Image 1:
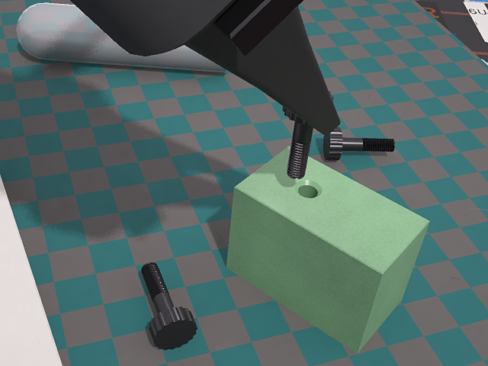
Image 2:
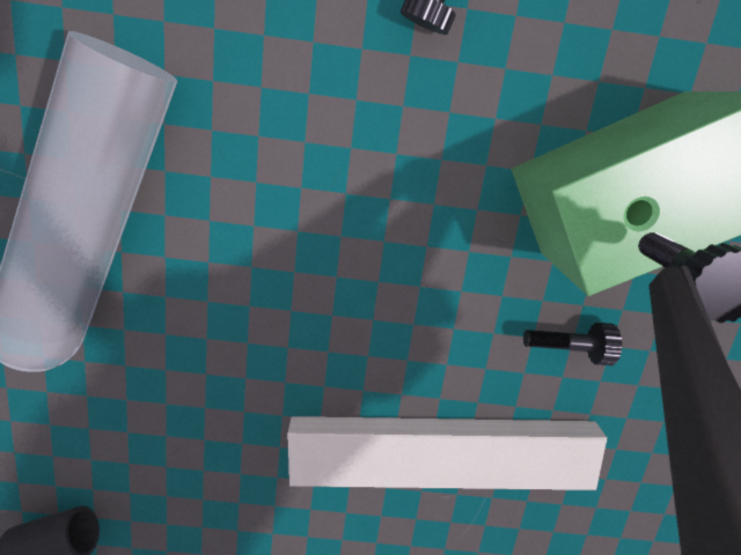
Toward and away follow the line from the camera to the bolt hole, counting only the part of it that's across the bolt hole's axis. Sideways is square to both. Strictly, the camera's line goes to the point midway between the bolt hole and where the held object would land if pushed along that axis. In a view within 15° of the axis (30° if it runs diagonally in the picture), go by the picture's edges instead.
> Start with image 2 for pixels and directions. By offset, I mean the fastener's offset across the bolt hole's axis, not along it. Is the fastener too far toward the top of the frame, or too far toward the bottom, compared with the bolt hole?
Too far toward the bottom
